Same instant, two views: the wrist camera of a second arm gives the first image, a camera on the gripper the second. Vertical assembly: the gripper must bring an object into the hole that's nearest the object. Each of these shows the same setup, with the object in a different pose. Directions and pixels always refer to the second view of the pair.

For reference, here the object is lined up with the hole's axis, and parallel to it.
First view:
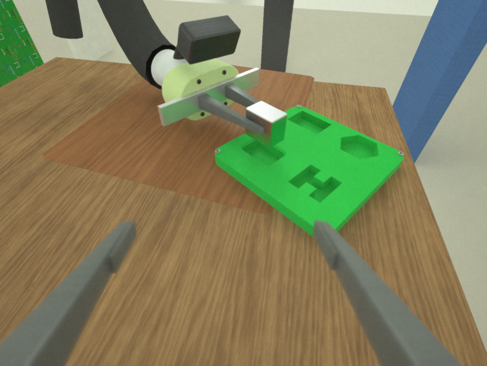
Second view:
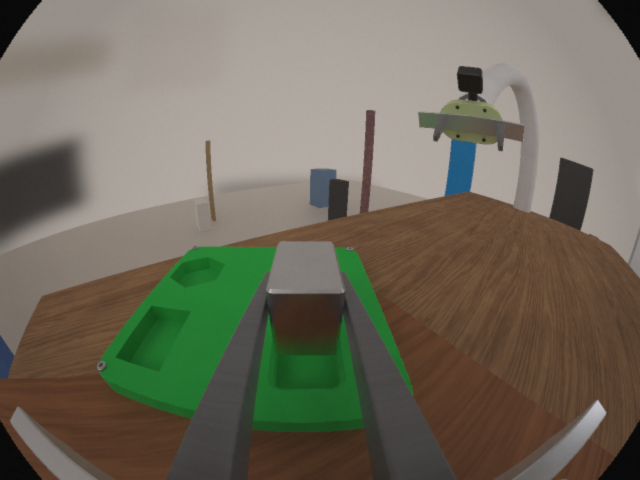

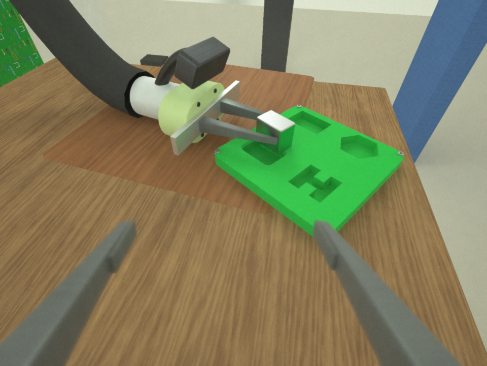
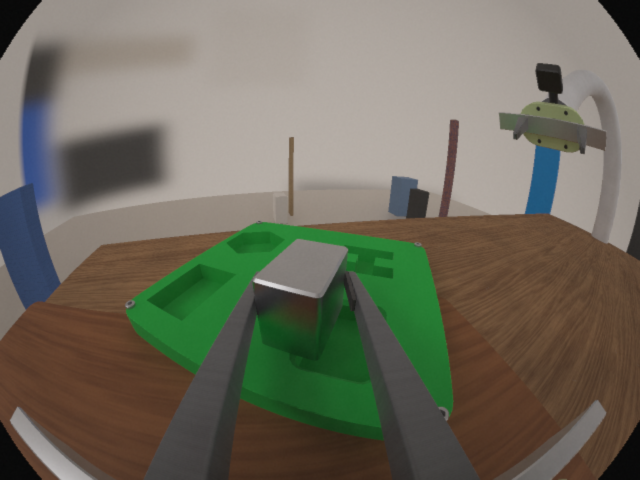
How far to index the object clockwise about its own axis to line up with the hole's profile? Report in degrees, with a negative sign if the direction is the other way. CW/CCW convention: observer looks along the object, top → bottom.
-1

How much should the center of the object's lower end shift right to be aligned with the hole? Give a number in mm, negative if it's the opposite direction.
15.1

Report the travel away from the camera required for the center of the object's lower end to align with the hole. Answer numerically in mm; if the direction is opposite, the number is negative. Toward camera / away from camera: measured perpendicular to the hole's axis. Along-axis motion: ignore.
-3.6

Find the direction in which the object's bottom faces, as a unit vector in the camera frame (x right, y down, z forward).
[-0.03, 0.92, 0.39]

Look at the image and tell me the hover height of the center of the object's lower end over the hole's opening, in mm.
0.3

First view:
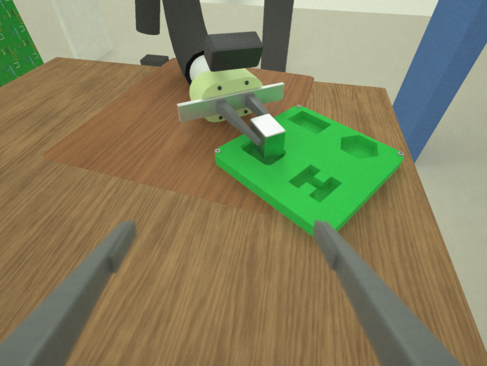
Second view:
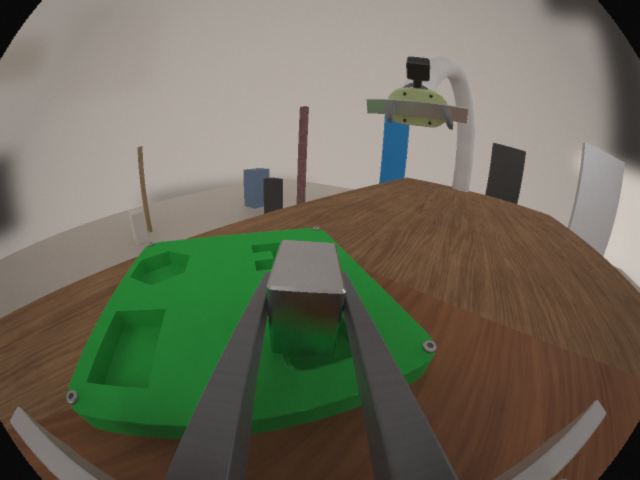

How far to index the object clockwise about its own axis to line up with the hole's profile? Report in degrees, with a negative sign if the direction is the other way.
-19

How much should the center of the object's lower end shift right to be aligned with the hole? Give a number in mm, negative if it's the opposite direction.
4.0

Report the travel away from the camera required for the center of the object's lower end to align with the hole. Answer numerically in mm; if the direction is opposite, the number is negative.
1.2

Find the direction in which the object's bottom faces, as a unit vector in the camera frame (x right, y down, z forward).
[-0.08, 0.92, 0.38]

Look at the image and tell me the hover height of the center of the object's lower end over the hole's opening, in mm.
0.7
